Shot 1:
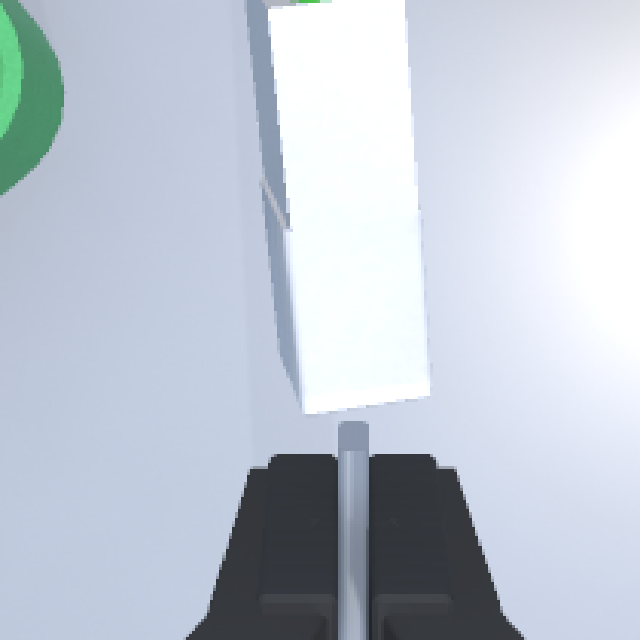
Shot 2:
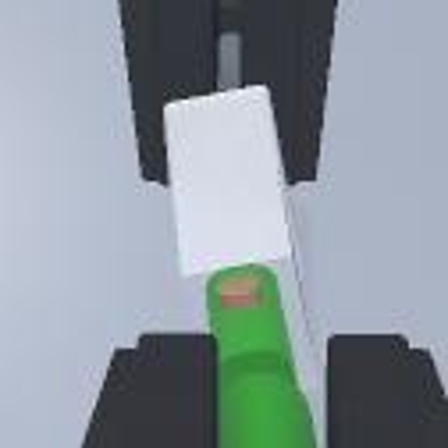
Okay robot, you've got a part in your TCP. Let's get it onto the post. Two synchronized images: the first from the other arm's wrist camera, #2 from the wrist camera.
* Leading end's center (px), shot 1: x=353, y=375
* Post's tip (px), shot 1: x=353, y=435
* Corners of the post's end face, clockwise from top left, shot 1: x=338, y=420, x=368, y=420, x=368, y=451, x=338, y=451
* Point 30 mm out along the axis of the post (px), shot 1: x=355, y=90
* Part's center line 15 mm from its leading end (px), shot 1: x=338, y=195
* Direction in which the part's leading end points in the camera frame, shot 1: [0.08, 0.87, 0.49]
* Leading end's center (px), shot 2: x=226, y=149
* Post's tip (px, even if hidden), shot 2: x=227, y=150
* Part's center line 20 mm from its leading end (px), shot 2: x=241, y=262
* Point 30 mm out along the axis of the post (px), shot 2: x=222, y=302
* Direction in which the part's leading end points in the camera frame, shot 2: [-0.08, -0.59, 0.81]
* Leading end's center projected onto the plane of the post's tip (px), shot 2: x=227, y=113
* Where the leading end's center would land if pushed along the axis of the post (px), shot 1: x=353, y=461

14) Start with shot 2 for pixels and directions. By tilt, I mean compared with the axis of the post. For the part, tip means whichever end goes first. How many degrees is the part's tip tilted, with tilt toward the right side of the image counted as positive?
-5°

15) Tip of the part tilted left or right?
Left

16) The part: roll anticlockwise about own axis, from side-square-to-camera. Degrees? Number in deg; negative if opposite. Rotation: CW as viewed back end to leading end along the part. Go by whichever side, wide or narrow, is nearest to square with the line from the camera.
4

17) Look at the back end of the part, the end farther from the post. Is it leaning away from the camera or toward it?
Away

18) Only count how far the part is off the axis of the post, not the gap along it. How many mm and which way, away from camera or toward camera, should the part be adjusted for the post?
4 mm away from the camera.

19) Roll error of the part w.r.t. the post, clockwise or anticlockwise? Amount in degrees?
10 degrees anticlockwise

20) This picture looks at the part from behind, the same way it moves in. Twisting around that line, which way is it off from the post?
Counterclockwise.

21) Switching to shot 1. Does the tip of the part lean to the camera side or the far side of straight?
It leans to the camera side, by 3°.

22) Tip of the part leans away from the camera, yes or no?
No
